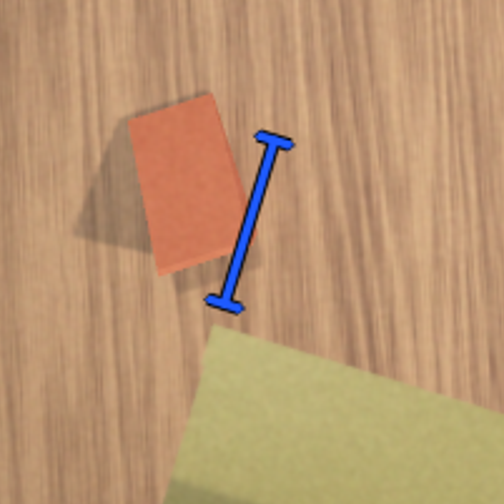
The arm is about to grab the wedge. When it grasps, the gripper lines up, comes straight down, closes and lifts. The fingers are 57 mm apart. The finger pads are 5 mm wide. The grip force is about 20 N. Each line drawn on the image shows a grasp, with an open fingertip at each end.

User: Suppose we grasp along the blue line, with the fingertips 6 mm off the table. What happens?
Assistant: It slips out as the fingers close.
